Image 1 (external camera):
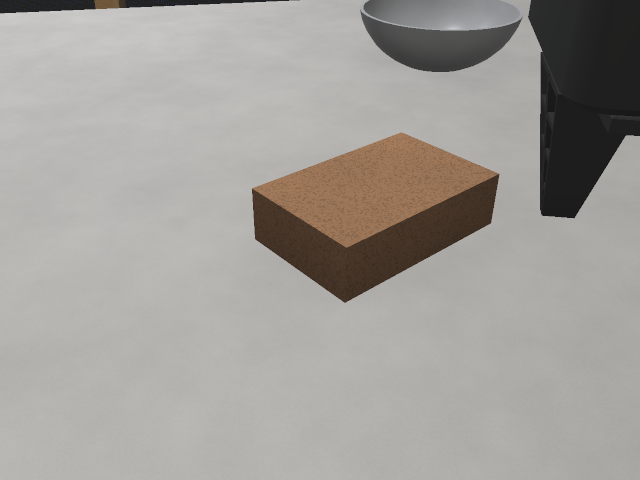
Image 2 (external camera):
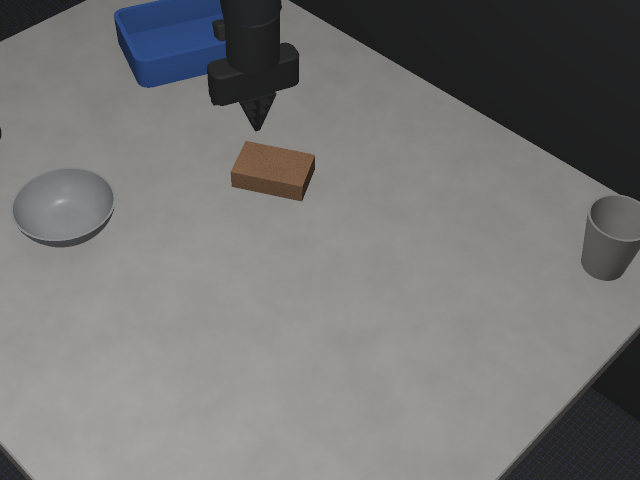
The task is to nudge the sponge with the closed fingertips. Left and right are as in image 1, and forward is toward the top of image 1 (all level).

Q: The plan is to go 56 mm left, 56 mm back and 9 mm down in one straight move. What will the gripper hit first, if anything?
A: Nothing
